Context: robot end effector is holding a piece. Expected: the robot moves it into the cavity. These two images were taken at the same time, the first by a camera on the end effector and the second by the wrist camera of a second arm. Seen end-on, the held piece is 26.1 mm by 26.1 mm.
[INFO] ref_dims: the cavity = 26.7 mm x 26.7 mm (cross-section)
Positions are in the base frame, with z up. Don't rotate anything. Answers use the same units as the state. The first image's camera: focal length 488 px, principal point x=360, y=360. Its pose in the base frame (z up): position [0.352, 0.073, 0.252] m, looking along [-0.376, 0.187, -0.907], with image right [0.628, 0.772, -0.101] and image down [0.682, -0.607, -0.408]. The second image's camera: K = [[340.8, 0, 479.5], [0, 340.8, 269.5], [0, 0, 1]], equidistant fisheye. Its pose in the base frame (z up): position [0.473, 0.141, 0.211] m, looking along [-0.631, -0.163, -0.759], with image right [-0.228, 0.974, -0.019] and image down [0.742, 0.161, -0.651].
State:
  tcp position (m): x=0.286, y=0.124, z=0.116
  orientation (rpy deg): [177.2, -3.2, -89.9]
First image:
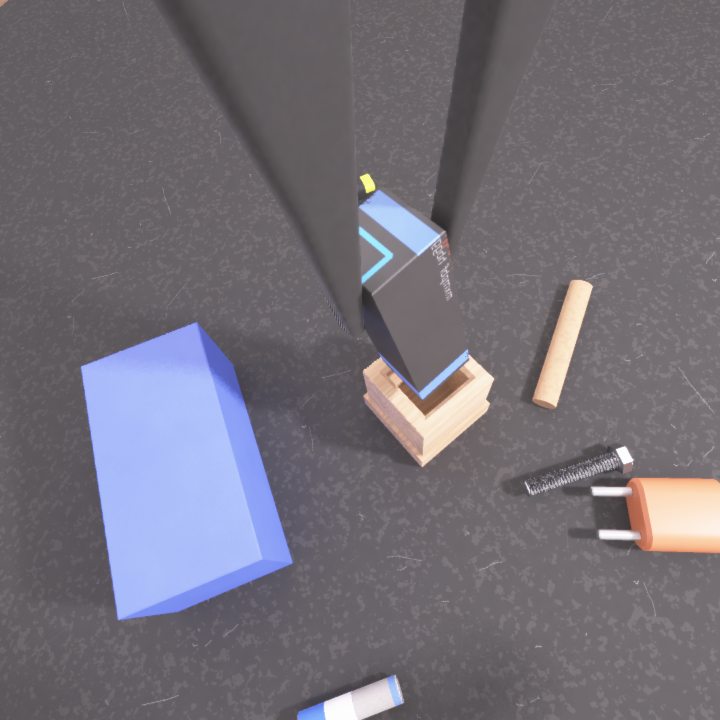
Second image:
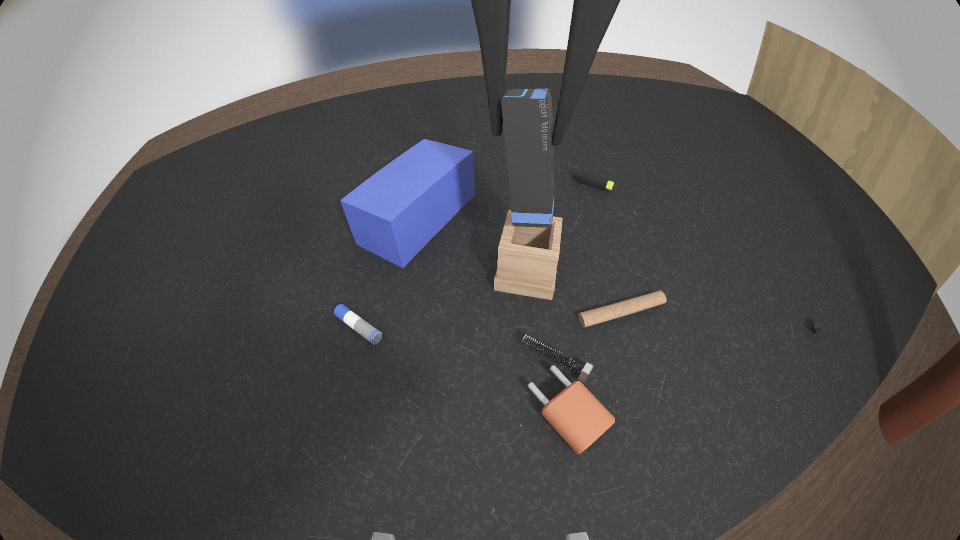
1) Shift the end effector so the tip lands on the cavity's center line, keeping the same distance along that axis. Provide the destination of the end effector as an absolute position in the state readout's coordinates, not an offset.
x=0.287, y=0.124, z=0.116
